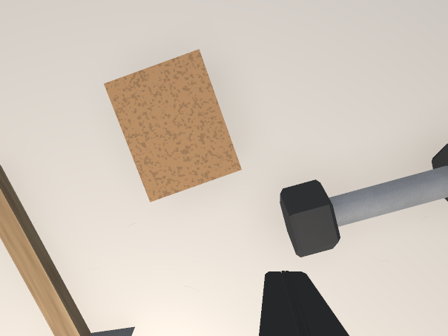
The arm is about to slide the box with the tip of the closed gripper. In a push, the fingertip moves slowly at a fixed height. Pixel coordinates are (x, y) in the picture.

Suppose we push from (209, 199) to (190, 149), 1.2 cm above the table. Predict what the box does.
It slides along with almost no turn.
